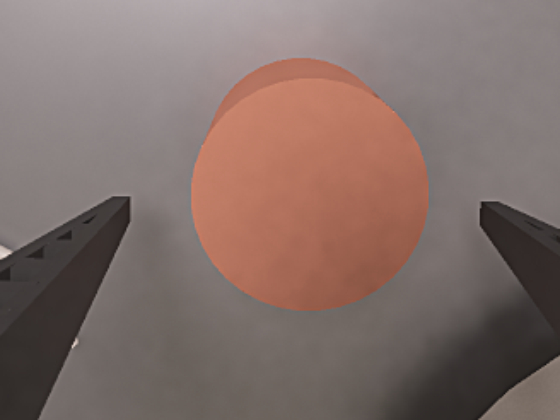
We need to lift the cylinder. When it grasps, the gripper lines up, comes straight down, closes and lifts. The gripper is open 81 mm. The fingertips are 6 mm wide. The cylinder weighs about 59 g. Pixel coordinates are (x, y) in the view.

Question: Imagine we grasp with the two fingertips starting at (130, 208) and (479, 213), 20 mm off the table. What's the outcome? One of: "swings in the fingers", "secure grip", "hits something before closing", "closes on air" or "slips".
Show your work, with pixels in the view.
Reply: Way in: clear.
The fingers overlap it by 15 mm from their tips.
Width at the pads: 47 mm
Once gripped, the pads press on it about 10° from head-on.
Weight: about 59 g
Center of mass: (304, 170), 9 mm horizontally from the middle of where it's gripped
The pads can hold that.
Answer: secure grip
